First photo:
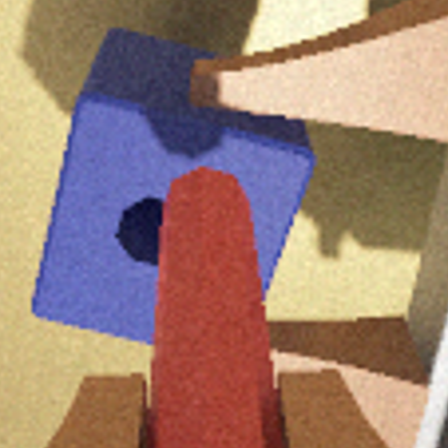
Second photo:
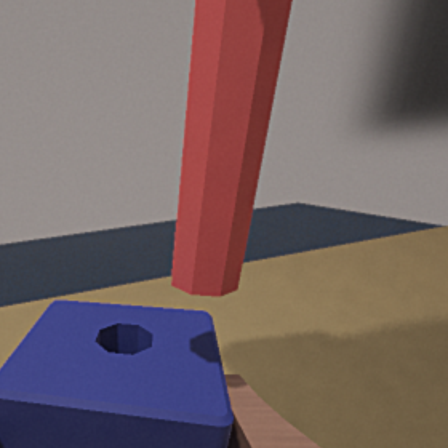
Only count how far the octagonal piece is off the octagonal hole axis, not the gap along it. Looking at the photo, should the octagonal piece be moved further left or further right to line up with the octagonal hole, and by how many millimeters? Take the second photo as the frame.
Further left, 17.3 mm
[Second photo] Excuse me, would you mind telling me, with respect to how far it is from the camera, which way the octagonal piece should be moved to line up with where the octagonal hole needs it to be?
Farther from the camera
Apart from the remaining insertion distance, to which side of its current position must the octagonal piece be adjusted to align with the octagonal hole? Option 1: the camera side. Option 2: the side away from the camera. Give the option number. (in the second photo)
2
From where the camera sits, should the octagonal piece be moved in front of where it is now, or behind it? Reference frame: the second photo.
behind
